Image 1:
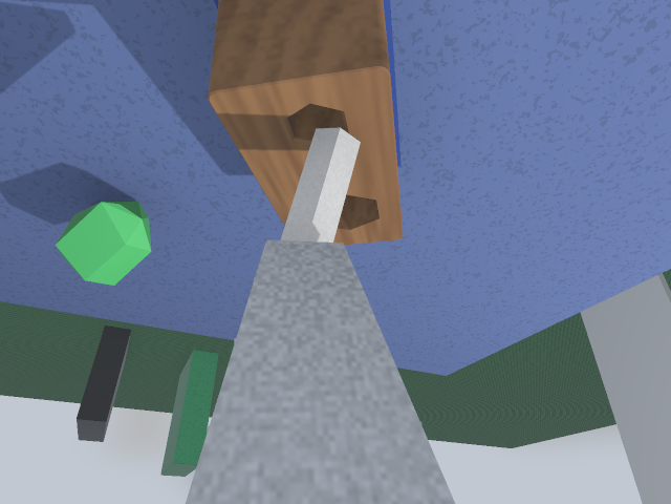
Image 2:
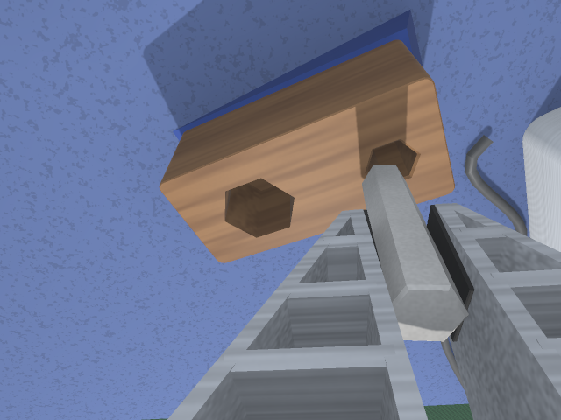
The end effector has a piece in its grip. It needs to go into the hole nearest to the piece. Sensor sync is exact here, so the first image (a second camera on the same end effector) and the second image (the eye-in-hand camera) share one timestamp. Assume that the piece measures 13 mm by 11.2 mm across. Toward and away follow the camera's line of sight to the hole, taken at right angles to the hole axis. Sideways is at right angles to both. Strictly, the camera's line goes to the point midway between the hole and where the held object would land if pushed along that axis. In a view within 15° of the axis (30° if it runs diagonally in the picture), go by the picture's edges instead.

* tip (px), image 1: (336, 140)
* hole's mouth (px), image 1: (317, 127)
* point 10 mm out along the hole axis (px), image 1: (317, 161)
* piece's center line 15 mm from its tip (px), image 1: (321, 193)
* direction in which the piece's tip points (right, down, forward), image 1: [0.24, -0.91, 0.35]
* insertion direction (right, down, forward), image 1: [-0.03, -0.92, 0.40]
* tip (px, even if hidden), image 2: (383, 182)
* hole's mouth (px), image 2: (392, 163)
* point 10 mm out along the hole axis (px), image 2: (399, 183)
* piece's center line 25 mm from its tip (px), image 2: (395, 218)
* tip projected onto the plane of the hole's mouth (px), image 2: (382, 178)
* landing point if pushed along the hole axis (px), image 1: (336, 135)

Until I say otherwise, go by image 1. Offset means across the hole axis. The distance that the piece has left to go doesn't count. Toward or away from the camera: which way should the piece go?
Toward the camera

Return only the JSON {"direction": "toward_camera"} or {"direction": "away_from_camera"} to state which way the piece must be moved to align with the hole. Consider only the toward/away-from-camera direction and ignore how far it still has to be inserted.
{"direction": "toward_camera"}

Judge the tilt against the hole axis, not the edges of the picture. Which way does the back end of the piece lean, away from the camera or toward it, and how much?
Away from the camera, 3 degrees.

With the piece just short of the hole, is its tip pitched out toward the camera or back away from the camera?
Out toward the camera

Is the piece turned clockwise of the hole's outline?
Yes.

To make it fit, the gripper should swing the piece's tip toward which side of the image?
Left

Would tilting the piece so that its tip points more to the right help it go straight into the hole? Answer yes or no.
no
